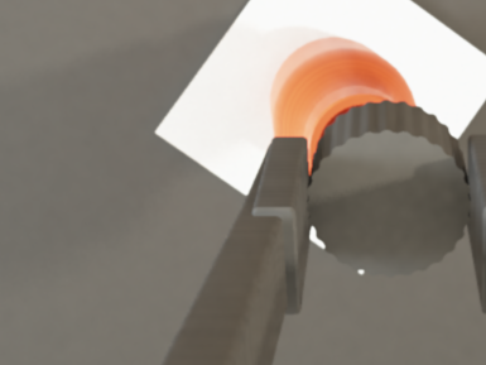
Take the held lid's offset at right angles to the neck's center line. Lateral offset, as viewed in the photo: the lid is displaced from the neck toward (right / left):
Right
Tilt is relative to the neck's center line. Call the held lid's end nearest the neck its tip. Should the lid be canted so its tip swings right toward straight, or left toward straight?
Left
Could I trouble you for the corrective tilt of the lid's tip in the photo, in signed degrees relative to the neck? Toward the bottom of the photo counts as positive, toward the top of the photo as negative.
+15.1°
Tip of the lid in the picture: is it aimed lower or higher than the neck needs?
higher
